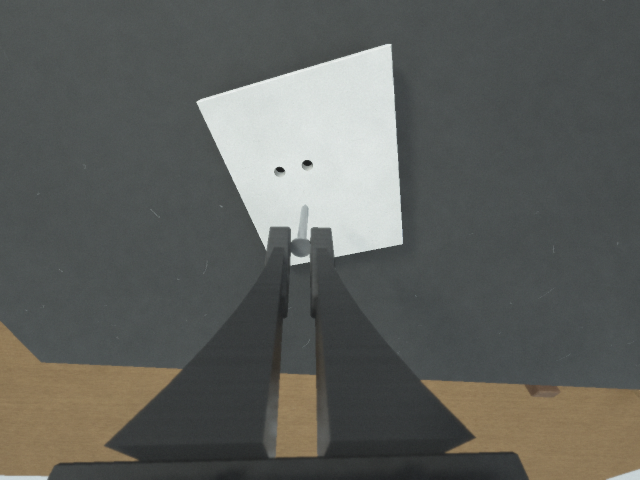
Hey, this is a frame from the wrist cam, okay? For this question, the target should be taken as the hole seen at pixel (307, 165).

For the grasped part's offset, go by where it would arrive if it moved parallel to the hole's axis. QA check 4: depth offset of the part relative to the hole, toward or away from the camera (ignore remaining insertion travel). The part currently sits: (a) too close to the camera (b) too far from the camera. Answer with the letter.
b
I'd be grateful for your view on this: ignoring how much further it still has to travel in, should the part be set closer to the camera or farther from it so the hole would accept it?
closer
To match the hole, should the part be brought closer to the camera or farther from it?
Closer
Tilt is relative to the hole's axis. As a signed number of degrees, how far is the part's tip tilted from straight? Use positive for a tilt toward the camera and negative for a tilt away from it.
-8.0°
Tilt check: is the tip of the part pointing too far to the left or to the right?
right
